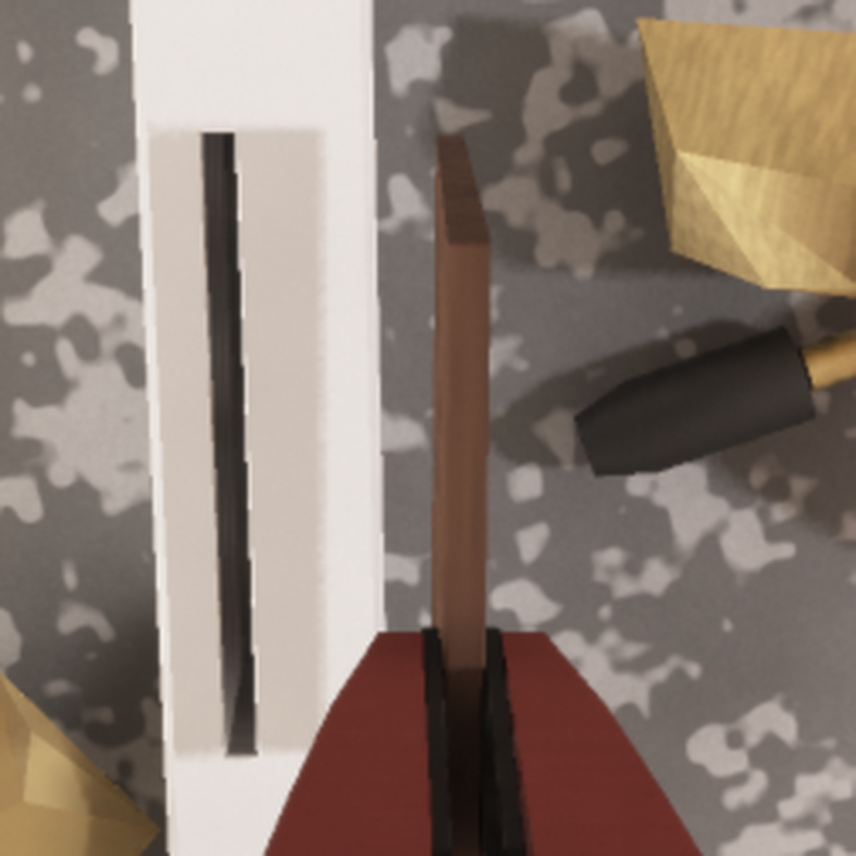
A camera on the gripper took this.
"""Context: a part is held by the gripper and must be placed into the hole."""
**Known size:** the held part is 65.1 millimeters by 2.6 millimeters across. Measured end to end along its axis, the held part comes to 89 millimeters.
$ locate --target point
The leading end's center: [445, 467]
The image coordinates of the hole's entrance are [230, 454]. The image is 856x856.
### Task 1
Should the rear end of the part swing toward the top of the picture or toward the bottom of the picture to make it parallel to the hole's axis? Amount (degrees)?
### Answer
0°
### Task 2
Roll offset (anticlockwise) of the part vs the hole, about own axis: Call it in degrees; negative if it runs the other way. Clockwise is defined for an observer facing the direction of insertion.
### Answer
-1
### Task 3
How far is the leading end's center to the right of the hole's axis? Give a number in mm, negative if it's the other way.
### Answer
22
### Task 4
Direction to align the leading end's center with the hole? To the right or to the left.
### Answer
Left
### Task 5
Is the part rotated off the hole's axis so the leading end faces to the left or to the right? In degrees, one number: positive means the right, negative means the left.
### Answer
1
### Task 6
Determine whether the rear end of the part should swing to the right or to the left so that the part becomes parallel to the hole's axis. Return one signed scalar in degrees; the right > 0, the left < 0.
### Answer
1
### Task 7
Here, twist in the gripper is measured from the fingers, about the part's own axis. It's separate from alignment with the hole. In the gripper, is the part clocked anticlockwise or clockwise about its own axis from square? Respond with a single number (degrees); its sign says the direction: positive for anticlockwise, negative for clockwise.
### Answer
0
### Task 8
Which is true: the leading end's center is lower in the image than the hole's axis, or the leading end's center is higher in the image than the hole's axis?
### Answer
Higher
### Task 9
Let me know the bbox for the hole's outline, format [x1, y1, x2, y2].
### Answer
[201, 132, 257, 756]
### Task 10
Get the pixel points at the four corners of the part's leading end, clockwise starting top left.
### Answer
[435, 136], [463, 136], [455, 776], [429, 776]
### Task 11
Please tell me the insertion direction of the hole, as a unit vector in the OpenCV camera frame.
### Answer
[-0.02, -0.24, 0.97]
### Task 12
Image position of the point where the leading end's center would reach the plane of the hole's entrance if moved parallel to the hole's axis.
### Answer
[442, 444]
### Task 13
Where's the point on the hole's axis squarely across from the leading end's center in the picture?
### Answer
[223, 477]
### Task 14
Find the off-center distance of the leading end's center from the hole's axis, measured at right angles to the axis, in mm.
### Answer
22
